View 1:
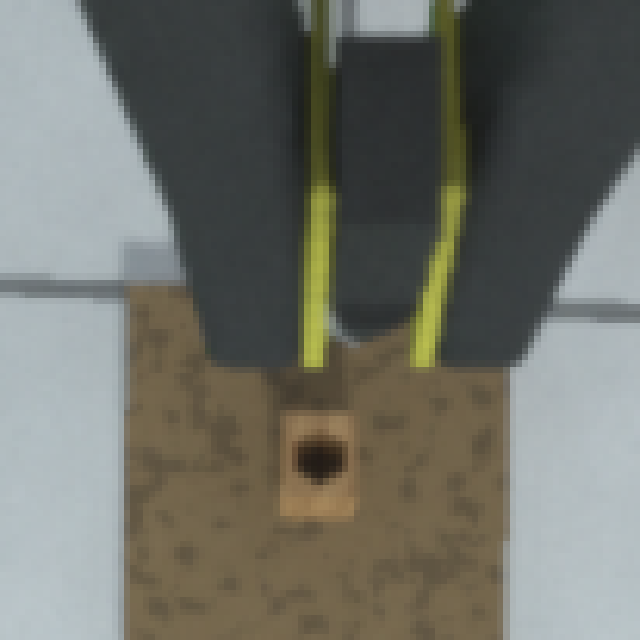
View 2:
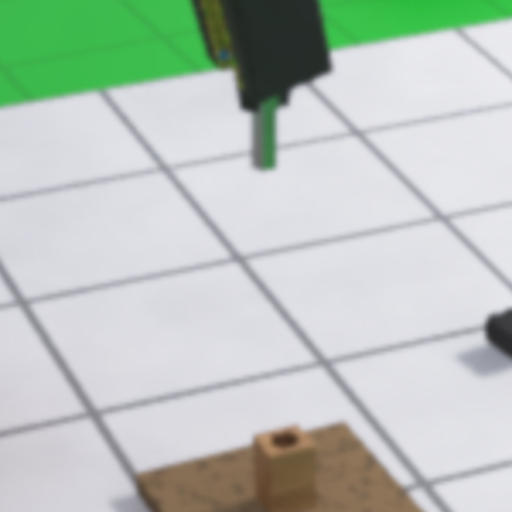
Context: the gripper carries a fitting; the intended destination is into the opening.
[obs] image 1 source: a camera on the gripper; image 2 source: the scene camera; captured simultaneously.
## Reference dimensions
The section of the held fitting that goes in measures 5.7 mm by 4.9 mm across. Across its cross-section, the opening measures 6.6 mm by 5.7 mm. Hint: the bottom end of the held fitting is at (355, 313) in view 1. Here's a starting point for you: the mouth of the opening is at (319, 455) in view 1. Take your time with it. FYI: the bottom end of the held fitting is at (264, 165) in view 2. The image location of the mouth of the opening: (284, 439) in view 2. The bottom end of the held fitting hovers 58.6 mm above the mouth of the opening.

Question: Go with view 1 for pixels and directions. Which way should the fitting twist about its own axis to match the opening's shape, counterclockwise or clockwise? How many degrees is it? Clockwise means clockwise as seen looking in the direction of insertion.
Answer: Unclear from this view: probably between 14 degrees clockwise and 16 degrees counterclockwise. A closer look or another angle would help.
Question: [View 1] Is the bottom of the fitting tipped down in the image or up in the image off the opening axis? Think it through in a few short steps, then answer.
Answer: Bottom at (355, 313)
50 mm back along its center line: (391, 134)
If it were straight, that would be at (392, 102)
The difference has a component of 32.0 px down in the image
At about 16.71 px/mm, that's 32.0 / 16.71 = 1.9 mm
Its top leans asin(1.9 / 50) = 2° that way, so its bottom points up in the image
=> Up
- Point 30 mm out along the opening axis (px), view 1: (327, 401)
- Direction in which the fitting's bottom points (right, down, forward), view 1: [0.00, 0.00, 1.00]
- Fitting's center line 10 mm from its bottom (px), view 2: (264, 114)
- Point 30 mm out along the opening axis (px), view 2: (279, 305)
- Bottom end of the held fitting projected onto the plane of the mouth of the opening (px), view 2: (274, 438)
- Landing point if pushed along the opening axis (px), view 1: (332, 442)
